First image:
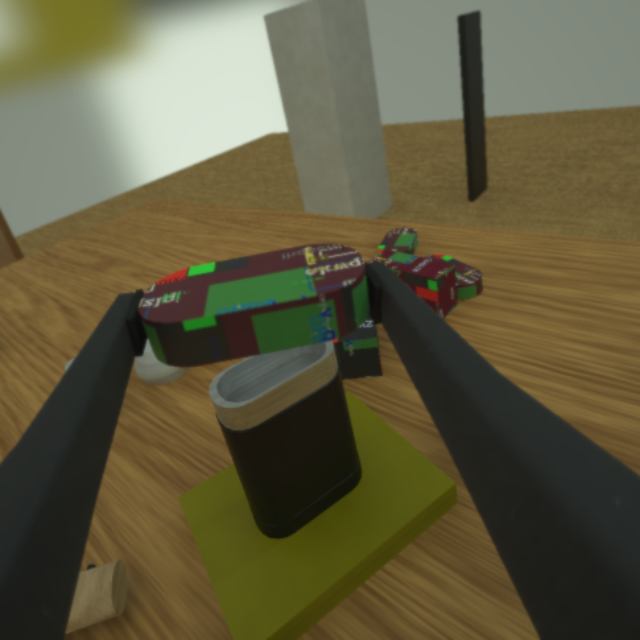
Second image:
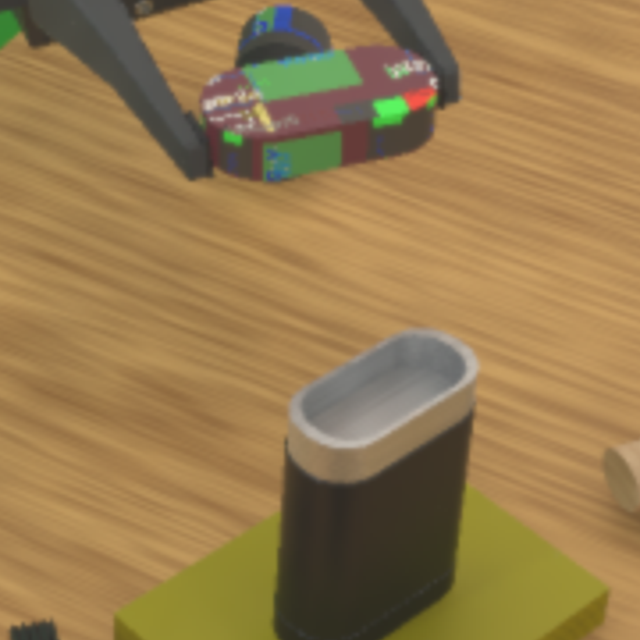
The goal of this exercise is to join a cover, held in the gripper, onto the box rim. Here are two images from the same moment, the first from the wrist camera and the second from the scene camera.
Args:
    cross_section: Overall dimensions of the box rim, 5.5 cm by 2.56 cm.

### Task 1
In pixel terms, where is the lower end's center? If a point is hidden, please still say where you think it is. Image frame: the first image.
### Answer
(261, 321)
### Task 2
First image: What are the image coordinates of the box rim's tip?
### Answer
(272, 365)
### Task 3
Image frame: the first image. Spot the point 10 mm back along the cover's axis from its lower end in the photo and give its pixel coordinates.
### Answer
(254, 290)
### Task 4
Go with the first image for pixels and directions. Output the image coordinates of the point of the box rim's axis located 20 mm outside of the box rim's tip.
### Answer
(261, 324)
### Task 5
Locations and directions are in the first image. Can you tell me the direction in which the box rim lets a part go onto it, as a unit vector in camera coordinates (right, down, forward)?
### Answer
[0.21, 0.90, 0.39]
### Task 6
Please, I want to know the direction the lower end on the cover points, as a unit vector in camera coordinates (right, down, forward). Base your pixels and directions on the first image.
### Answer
[0.17, 0.91, 0.39]
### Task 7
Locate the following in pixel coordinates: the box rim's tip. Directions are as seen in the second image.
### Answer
(384, 386)
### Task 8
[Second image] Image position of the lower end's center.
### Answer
(318, 133)
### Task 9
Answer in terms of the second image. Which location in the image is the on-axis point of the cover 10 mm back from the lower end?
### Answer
(319, 101)
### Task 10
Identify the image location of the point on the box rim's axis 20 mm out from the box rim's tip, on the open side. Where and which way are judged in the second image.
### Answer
(390, 324)
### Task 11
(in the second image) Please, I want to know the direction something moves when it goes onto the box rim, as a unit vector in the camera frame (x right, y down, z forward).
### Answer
[-0.03, 0.82, 0.58]
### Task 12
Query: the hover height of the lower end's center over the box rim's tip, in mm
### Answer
48.6
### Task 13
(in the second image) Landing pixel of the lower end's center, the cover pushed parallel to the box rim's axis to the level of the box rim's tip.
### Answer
(308, 284)
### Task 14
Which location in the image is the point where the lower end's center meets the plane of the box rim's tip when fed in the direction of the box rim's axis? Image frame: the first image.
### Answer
(297, 446)
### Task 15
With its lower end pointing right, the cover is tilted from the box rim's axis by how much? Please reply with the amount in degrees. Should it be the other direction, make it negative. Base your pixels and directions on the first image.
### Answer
-3
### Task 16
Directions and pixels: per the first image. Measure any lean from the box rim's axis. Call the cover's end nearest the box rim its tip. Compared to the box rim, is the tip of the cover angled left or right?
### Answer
Left.
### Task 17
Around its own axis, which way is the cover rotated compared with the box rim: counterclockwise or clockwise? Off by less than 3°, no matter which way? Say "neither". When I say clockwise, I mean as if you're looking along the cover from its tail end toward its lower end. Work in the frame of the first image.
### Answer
Clockwise
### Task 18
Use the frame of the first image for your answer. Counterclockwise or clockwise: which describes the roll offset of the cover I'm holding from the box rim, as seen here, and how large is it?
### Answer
Clockwise, 25°.
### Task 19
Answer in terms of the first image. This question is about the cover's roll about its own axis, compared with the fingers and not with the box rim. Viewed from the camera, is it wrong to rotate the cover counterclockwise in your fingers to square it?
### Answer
No
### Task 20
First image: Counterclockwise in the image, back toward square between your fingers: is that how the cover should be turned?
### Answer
Yes
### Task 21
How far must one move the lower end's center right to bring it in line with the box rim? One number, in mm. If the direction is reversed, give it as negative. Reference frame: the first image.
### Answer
-0.4
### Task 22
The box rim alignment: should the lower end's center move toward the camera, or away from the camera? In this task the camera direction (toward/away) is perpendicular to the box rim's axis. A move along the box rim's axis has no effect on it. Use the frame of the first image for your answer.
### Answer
Away
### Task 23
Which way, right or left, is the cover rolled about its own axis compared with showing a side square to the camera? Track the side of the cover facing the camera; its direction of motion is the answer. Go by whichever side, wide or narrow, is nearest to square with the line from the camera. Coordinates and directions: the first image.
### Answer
Left
